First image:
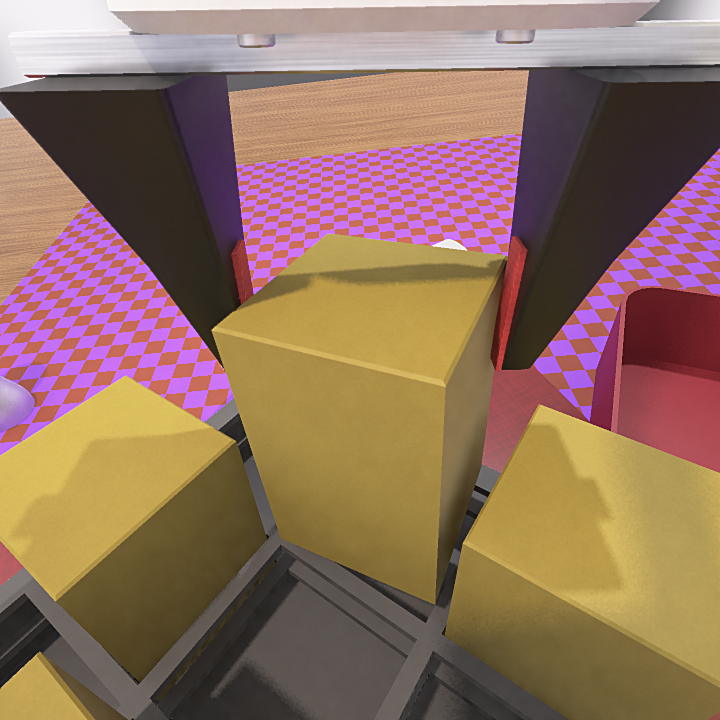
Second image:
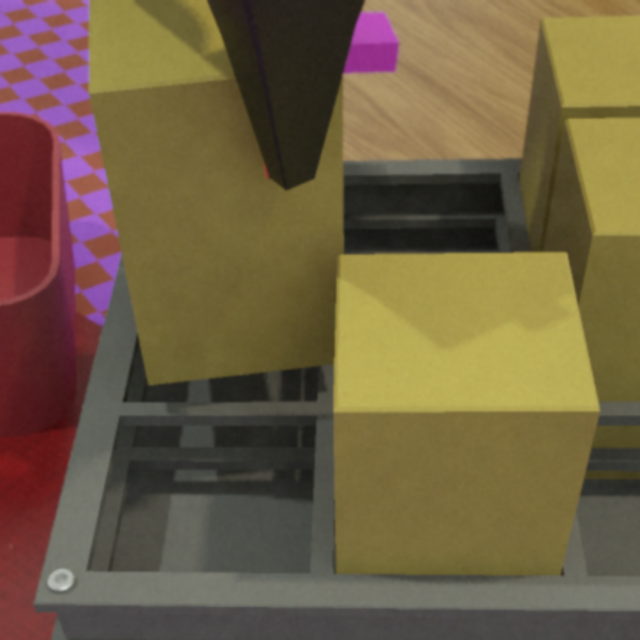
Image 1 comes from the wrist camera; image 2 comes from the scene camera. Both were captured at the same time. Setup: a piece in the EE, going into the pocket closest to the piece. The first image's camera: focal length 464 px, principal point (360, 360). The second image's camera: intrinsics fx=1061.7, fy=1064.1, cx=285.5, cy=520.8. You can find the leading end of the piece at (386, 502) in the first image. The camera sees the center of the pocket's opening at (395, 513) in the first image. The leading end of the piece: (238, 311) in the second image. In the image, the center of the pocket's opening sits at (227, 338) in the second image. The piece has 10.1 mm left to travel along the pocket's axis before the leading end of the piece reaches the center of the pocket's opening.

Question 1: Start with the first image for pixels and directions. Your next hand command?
Swing the piece's back end 2 degrees right, pivoting on its tip. Twist it 9 degrees clockwise, as seen from its back end. Move the piece 3 mm right and 3 mm away from the camera. Then push it straight in.
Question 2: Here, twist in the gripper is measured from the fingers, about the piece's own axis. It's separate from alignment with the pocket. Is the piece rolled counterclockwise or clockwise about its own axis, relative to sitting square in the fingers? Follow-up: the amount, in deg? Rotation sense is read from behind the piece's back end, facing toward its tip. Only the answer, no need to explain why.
26 degrees clockwise
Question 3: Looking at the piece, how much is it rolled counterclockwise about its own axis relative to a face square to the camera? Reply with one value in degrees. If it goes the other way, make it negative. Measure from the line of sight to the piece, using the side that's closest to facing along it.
-27
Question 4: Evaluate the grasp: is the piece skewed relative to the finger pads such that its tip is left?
No
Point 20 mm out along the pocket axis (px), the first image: (396, 477)
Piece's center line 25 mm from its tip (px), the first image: (382, 450)
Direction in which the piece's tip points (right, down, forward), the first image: [0.08, 0.78, 0.62]
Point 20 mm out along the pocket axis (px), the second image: (220, 277)
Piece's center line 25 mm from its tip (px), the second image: (230, 232)
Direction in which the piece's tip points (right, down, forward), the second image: [0.05, 0.62, 0.78]
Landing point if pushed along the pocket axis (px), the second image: (241, 341)
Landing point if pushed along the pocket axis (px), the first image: (386, 519)
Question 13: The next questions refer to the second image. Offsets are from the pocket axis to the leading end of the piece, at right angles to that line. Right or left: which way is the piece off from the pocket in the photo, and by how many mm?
Right, 4 mm
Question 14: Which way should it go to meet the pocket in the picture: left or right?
Left
